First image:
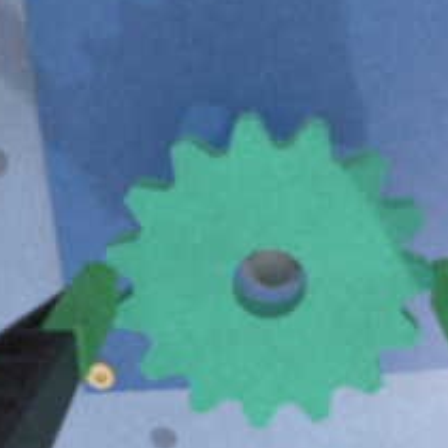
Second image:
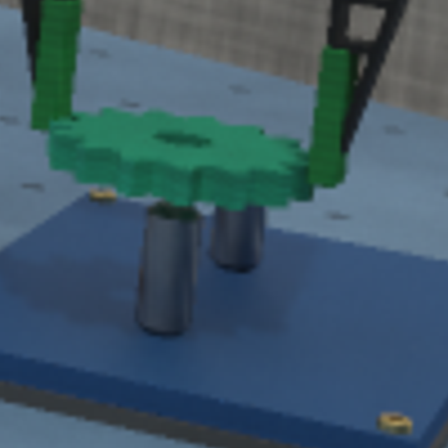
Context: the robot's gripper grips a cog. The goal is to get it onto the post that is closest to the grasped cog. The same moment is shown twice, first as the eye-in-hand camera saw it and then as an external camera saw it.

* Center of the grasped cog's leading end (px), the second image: [179, 174]
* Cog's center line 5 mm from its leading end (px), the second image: [181, 152]
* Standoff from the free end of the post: 6.2 mm
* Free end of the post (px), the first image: [272, 266]
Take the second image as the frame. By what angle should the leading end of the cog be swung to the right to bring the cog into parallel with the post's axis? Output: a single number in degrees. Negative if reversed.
0
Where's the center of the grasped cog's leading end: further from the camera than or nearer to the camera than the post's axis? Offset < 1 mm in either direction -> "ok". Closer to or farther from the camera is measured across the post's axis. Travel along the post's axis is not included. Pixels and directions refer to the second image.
Further
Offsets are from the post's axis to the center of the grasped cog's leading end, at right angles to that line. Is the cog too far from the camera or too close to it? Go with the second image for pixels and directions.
Too far from the camera, by 1.7 mm.
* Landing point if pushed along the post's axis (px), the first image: [269, 258]
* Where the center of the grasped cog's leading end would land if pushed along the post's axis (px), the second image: [176, 202]
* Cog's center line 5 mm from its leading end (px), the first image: [269, 278]
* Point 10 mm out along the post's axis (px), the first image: [272, 284]
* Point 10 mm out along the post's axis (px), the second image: [181, 159]
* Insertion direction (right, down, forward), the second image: [-0.09, 0.99, 0.12]
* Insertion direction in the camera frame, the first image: [-0.01, -0.29, 0.96]
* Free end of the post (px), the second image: [176, 204]
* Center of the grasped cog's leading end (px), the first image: [269, 269]
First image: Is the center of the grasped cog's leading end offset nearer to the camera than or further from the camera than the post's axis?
Nearer
